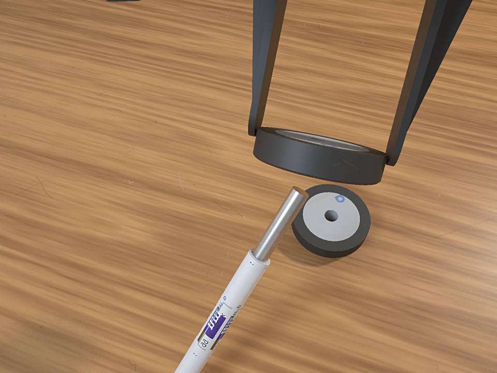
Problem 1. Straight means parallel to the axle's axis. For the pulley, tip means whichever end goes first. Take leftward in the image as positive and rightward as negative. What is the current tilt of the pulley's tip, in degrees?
-19°
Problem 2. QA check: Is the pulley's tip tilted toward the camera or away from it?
The tip is tilted 2° toward the camera.
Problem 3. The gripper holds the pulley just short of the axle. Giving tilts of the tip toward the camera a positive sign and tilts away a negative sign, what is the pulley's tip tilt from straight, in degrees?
+2°
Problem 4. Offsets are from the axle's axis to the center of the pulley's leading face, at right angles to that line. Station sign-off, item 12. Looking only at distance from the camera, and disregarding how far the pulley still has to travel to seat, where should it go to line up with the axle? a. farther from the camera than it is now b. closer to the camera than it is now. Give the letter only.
b
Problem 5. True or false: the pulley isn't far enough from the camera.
False
